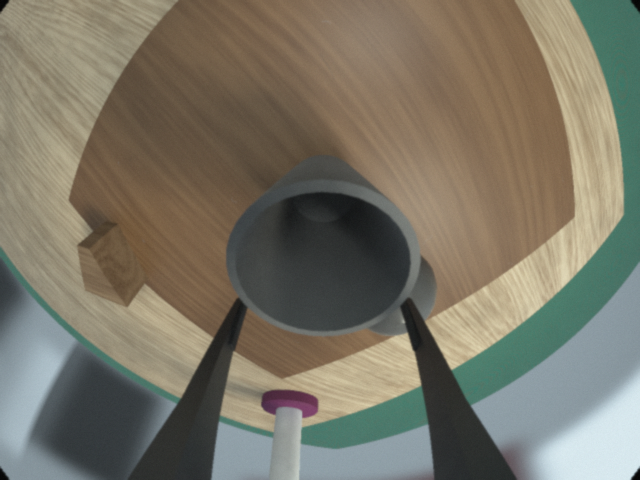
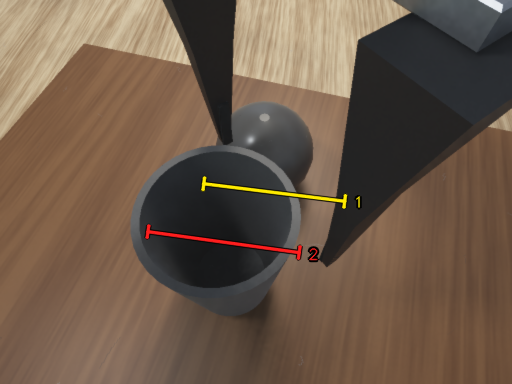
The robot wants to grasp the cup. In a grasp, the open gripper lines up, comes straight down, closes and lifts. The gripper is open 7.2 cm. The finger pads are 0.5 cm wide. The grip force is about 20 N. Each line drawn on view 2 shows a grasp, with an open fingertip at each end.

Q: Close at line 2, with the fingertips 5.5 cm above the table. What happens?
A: It's held firmly, and lifts cleanly.
